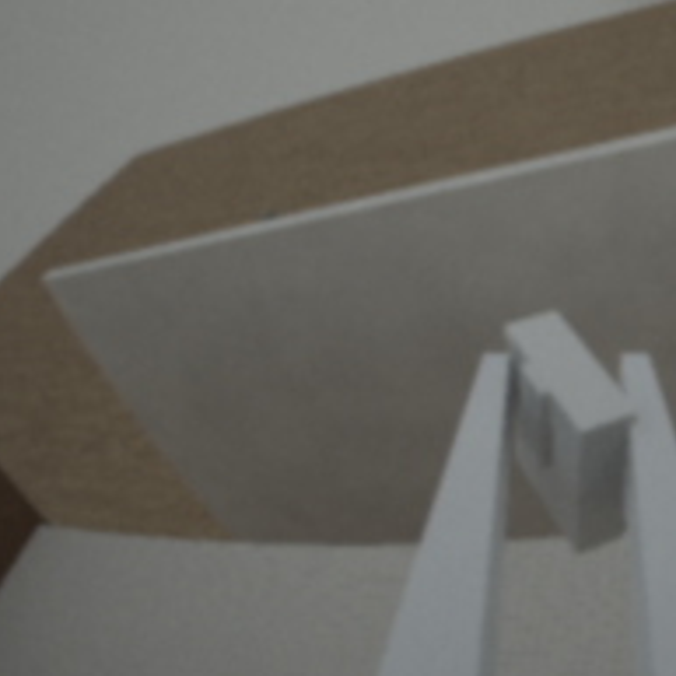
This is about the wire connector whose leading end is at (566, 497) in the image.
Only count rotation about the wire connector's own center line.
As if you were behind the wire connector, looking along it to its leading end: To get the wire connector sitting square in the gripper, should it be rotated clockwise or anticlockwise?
clockwise
